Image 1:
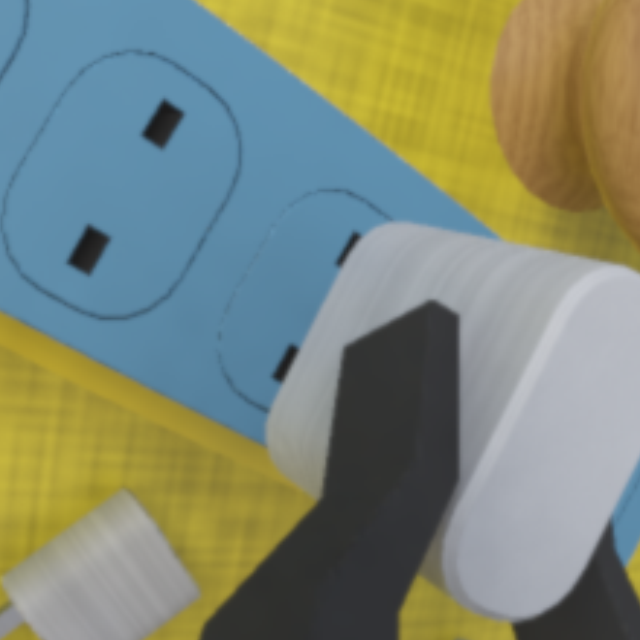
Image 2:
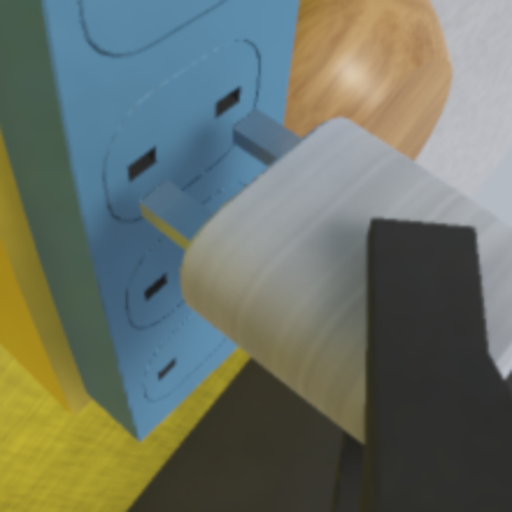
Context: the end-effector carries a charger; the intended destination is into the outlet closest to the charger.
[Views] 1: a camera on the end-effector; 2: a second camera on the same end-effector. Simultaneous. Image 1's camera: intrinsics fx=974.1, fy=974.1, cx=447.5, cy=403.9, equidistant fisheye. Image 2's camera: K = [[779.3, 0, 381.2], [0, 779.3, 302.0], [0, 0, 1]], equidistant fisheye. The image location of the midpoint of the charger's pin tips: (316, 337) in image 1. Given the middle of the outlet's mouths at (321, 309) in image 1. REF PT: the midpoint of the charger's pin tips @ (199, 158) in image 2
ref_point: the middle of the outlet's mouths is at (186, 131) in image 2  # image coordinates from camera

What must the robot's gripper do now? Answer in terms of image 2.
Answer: Swing the charger's back end 2.0° away from the viewer, pivoting on its tip. Roll it 2.5° clockwise, as seen from its back end. Move the charger 3 mm toward the top of the picture and 5 mm away from the viewer. Then guide it straight in.
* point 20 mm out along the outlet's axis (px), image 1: (384, 333)
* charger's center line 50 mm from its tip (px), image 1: (505, 420)
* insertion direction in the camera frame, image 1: [-0.59, -0.27, 0.77]
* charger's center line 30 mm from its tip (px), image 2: (332, 254)
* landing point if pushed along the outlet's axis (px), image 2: (165, 134)
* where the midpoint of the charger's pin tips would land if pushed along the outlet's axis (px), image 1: (293, 326)
